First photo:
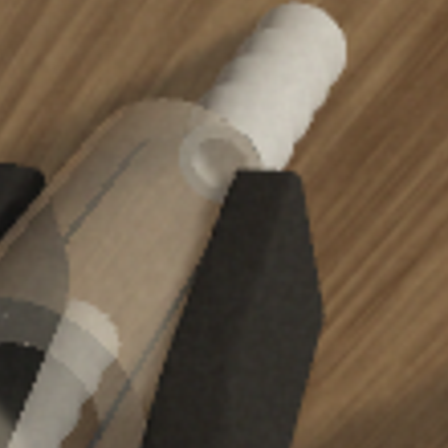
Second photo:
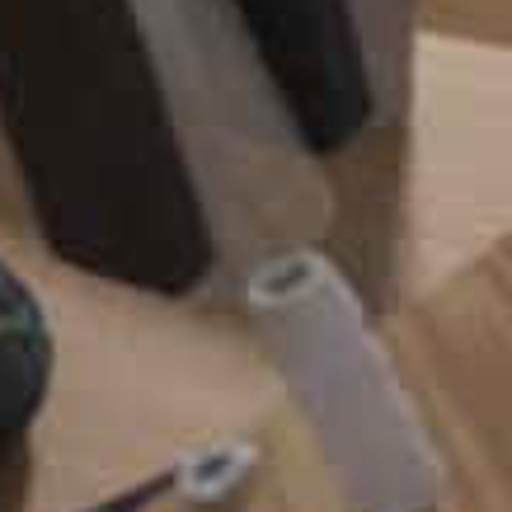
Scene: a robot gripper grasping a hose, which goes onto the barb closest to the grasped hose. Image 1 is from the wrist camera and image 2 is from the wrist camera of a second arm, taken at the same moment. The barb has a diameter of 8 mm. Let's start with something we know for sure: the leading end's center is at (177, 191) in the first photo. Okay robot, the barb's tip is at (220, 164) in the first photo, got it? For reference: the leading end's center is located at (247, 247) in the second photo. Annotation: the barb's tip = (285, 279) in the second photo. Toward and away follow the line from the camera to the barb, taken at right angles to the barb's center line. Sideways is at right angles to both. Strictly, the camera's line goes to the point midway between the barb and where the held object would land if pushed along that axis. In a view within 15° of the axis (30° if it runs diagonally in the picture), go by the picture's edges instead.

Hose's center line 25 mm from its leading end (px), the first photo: (30, 405)
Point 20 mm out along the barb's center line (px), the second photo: (168, 48)
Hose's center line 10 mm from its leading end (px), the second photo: (186, 132)
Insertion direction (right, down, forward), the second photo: [0.42, 0.79, 0.46]
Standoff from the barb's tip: 4.2 mm
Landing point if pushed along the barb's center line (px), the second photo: (271, 294)
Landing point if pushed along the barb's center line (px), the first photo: (197, 163)
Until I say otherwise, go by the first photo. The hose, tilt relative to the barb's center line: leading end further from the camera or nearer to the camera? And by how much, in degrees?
Further, 1 degree
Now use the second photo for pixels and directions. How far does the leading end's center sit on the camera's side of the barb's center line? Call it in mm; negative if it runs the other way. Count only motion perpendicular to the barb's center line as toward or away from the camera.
1.1
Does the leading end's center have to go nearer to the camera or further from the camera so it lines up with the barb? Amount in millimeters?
Further, 1.1 mm
